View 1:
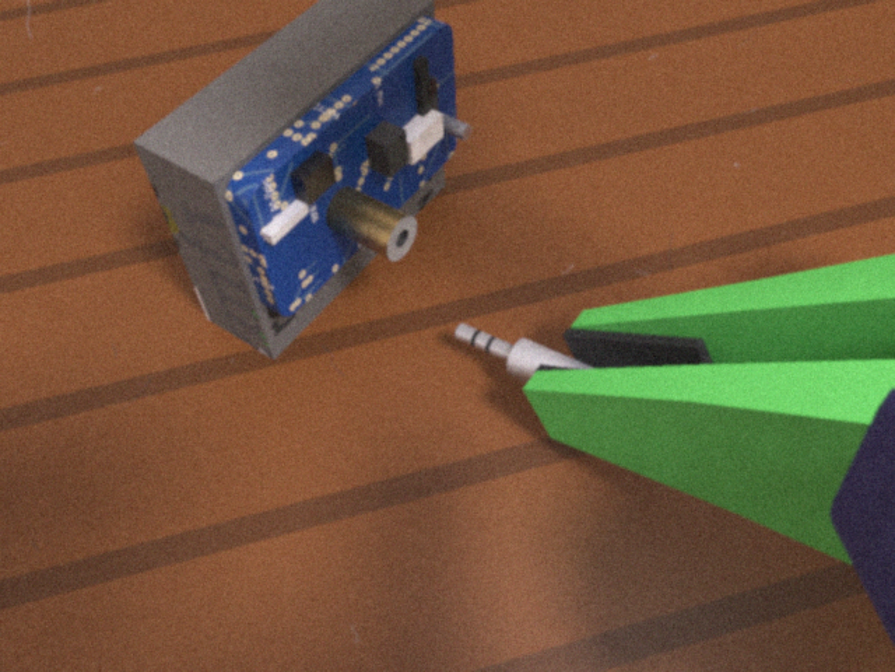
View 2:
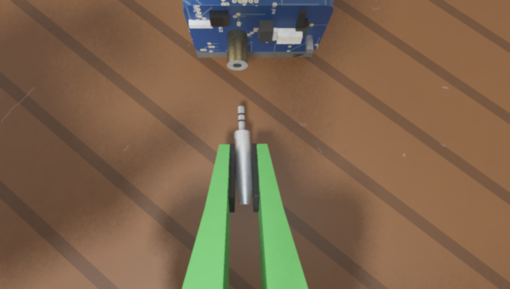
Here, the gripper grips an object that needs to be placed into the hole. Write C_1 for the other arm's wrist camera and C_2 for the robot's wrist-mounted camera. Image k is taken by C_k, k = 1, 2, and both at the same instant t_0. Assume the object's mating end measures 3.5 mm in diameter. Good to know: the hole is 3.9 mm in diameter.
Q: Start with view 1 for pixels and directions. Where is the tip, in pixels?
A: (457, 330)

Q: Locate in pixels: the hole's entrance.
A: (402, 238)

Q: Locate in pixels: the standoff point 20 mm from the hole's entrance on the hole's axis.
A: (490, 282)

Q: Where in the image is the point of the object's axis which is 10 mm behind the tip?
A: (499, 348)

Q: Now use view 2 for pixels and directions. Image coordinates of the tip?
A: (240, 106)

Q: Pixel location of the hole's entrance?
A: (237, 65)

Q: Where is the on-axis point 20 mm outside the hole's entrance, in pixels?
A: (237, 108)

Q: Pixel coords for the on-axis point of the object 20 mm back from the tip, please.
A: (242, 144)

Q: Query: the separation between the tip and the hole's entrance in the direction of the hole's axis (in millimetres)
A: 11

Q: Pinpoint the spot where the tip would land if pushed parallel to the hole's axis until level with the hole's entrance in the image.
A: (240, 85)

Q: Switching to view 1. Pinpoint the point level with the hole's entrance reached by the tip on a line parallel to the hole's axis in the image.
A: (413, 306)

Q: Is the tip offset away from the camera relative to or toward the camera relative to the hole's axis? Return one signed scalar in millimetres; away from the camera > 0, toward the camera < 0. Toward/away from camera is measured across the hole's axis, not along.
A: 19

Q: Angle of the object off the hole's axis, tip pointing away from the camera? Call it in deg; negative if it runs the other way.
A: 3

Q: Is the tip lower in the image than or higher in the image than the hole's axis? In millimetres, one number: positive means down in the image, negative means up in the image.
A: 11

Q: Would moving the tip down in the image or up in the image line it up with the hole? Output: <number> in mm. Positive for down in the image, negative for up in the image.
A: -11

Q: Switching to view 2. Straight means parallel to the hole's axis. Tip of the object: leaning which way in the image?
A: Left
